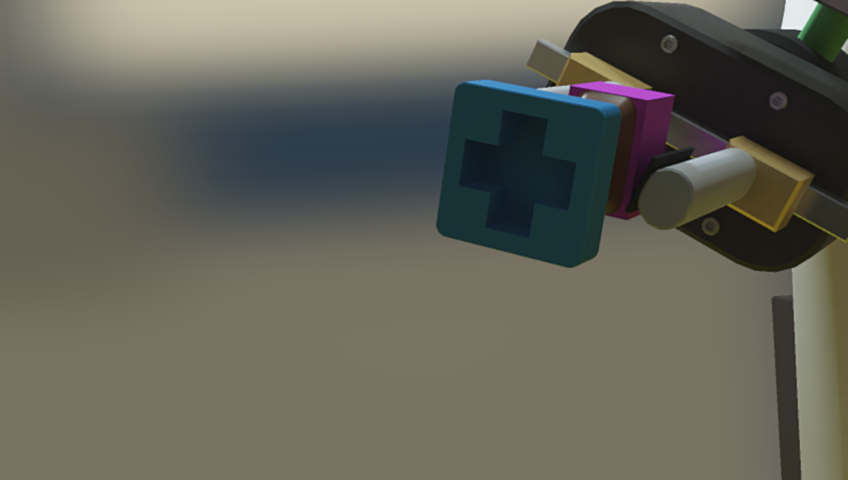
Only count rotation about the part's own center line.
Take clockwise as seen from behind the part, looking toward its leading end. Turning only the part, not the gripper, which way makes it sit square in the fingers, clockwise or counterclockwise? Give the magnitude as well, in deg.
Counterclockwise, 17°
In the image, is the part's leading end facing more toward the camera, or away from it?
Toward
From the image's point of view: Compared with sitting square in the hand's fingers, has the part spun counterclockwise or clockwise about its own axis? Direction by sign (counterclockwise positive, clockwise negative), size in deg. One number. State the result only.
17
